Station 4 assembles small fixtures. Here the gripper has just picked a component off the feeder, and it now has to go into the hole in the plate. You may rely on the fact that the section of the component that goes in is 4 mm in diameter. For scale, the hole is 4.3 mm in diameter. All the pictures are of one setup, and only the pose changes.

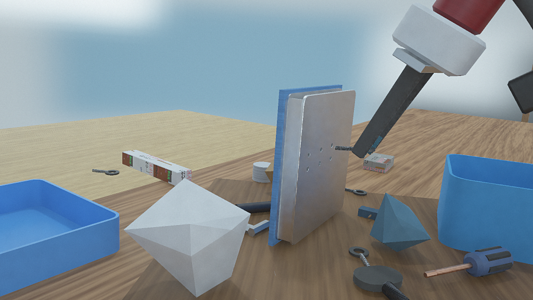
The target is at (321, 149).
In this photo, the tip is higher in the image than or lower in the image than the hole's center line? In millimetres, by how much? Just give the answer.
higher, 4 mm
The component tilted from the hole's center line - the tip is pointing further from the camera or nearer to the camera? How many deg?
further, 2 deg
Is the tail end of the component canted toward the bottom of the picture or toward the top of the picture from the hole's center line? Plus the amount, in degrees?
up, 7 deg

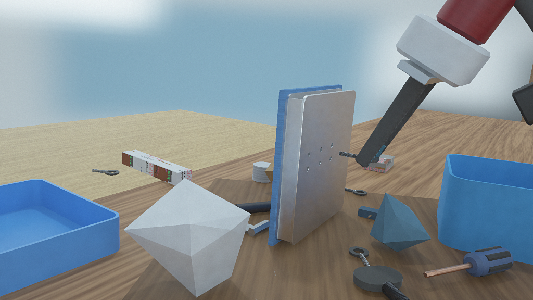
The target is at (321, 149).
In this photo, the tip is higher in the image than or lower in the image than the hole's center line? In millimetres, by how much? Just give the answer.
0 mm
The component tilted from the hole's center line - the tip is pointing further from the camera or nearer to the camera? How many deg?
0 deg
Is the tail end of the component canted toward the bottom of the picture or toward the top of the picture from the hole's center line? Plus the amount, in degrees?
0 deg

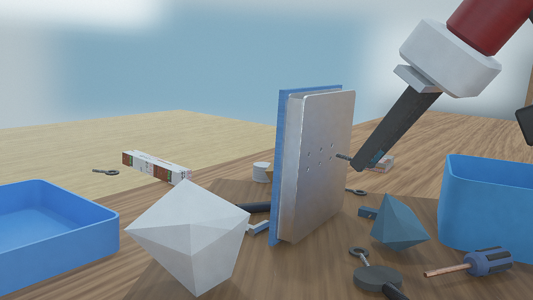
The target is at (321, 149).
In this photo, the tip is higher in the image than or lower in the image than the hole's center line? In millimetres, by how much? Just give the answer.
lower, 2 mm
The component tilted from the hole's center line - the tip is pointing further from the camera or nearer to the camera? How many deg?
further, 4 deg
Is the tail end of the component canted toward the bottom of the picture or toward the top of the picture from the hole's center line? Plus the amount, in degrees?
down, 6 deg

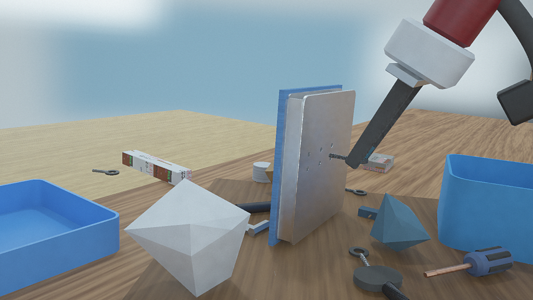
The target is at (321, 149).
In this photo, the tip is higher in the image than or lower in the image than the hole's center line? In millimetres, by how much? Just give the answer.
lower, 3 mm
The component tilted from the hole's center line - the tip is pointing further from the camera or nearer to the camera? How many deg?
nearer, 2 deg
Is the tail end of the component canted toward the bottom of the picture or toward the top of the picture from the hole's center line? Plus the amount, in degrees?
up, 1 deg

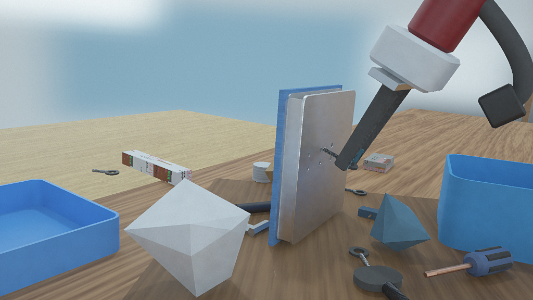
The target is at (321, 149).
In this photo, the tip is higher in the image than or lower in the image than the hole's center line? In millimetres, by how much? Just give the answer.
higher, 1 mm
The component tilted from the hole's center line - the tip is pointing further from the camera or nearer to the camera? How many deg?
nearer, 5 deg
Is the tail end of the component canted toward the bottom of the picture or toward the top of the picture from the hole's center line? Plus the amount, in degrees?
down, 20 deg

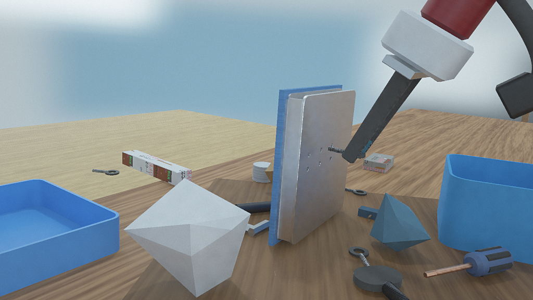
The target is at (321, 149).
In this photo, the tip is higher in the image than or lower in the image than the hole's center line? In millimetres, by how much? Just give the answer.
higher, 2 mm
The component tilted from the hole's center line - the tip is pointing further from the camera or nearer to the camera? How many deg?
further, 8 deg
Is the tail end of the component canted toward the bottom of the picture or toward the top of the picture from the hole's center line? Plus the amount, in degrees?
down, 2 deg

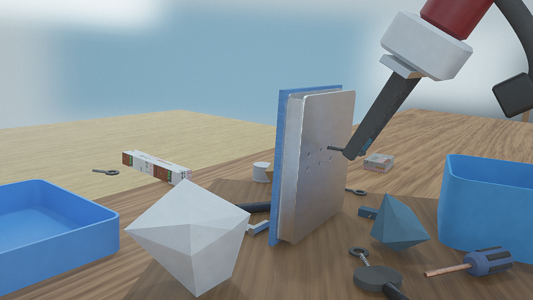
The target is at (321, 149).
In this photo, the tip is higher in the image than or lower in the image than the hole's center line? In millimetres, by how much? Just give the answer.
higher, 3 mm
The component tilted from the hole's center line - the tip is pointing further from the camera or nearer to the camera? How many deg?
0 deg
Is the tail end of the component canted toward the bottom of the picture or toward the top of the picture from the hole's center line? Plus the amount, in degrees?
0 deg
